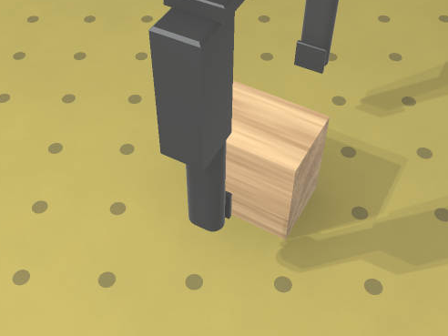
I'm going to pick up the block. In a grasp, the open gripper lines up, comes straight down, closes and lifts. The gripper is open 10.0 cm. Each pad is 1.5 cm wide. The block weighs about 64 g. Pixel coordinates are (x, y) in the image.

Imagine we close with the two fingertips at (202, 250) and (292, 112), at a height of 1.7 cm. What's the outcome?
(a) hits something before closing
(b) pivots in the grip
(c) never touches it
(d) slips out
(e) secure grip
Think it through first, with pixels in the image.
Way in: clear.
The fingers overlap it by 3.5 cm from their tips.
Width at the pads: 3.7 cm
Once gripped, the pads press on it head-on.
Weight: about 64 g
Center of mass: (255, 158), 0.1 cm horizontally from the middle of where it's gripped
The pads can hold that.
Answer: e
